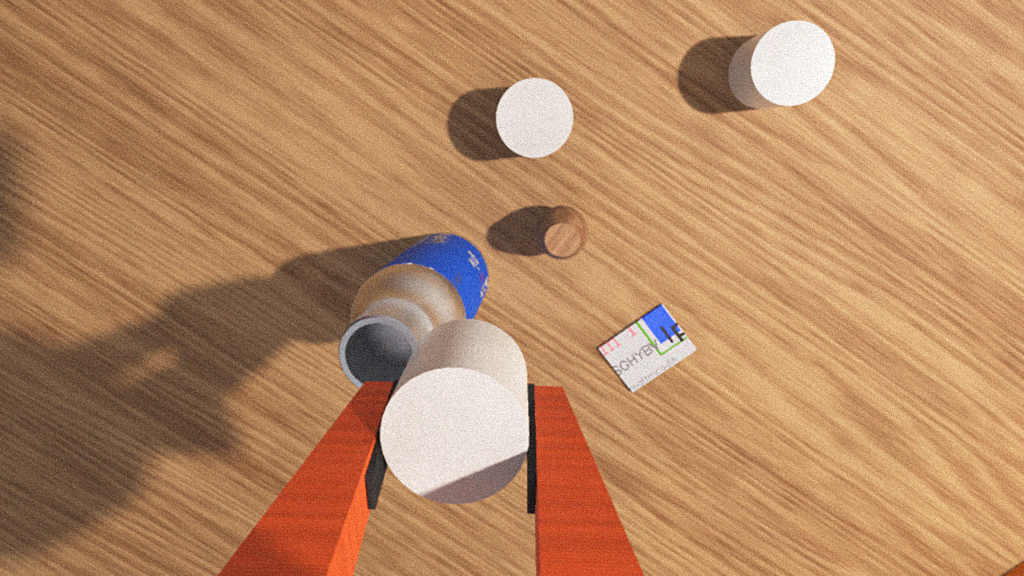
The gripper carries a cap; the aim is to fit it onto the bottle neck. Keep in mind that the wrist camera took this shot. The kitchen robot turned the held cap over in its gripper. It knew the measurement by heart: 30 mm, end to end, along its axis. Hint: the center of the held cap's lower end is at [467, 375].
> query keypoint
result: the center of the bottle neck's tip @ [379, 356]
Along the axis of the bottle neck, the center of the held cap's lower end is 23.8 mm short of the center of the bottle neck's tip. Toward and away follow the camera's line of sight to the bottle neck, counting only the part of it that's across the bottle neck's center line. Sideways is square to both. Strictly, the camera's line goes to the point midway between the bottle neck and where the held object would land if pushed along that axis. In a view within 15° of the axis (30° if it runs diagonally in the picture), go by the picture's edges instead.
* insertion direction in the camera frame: [0.08, -0.23, 0.97]
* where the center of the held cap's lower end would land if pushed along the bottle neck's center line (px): [481, 341]
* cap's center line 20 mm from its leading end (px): [459, 413]
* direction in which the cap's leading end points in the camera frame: [0.01, -0.23, 0.97]
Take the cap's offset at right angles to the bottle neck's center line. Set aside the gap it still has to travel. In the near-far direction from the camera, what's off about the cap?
It's too near the camera.
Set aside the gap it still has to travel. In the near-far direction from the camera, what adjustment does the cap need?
Move it farther from the camera.
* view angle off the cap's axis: 22°
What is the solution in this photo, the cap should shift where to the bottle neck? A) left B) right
A
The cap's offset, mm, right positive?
21 mm
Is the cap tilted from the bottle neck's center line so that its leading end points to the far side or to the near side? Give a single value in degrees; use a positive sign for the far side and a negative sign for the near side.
+2
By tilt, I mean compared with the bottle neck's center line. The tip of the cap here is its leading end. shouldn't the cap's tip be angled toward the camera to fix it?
yes
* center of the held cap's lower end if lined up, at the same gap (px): [350, 391]
